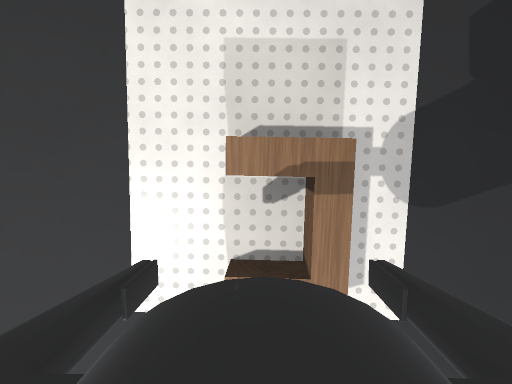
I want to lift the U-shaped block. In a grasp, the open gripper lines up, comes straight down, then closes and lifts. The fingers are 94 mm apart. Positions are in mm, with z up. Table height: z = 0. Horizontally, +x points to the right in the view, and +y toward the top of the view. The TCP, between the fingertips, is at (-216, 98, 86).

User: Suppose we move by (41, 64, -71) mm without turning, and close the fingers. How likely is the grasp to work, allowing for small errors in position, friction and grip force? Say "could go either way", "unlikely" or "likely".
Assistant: unlikely

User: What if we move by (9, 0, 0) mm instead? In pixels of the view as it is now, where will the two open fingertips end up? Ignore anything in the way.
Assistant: (177, 271) and (387, 272)

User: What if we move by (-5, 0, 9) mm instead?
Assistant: (138, 280) and (366, 281)

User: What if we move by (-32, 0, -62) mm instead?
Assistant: (148, 235) and (283, 235)
